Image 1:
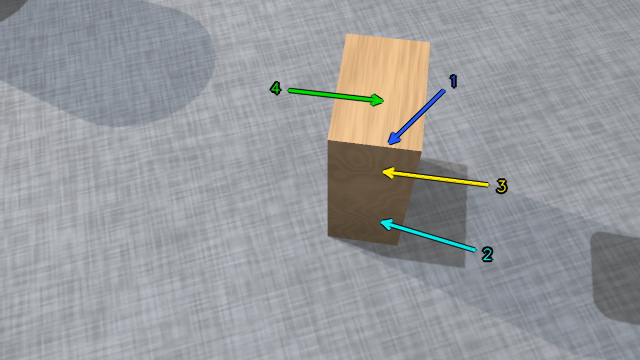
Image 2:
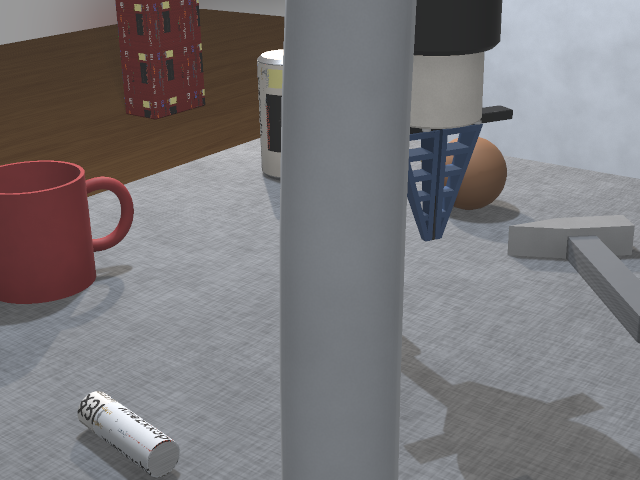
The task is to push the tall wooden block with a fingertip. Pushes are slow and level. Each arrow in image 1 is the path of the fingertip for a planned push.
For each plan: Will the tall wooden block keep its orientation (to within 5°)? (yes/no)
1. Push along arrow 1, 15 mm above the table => yes
